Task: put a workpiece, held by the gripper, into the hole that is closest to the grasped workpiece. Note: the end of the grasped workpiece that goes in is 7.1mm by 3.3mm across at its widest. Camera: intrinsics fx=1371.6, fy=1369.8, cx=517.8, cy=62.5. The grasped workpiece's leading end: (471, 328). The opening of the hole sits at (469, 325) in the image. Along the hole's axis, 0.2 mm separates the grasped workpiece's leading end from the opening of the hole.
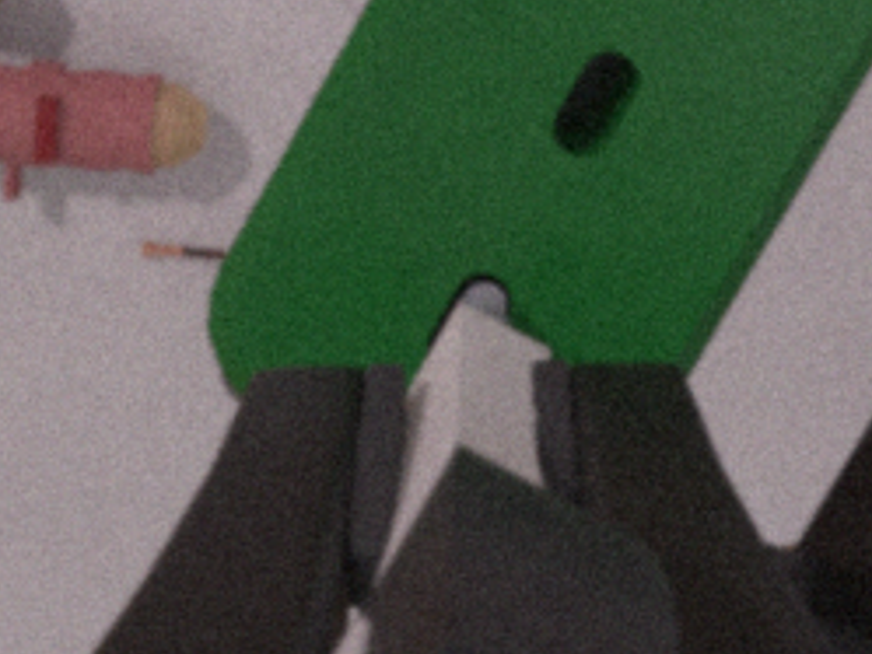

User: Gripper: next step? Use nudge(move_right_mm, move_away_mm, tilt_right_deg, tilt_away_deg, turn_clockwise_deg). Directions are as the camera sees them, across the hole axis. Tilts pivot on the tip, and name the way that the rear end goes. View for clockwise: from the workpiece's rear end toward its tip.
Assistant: nudge(-0.2, -0.1, 0, 0, 0)

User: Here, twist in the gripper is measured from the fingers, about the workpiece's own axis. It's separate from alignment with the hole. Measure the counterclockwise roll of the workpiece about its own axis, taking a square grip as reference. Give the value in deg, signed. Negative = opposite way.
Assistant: -30

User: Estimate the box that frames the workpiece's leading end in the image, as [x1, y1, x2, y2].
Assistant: [435, 283, 507, 372]

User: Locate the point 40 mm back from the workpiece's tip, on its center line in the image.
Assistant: (460, 599)

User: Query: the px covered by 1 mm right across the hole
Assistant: 14.0

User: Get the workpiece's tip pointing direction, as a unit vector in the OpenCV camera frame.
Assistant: [-0.02, -0.09, 1.00]

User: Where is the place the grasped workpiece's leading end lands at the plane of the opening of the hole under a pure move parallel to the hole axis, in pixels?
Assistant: (471, 327)
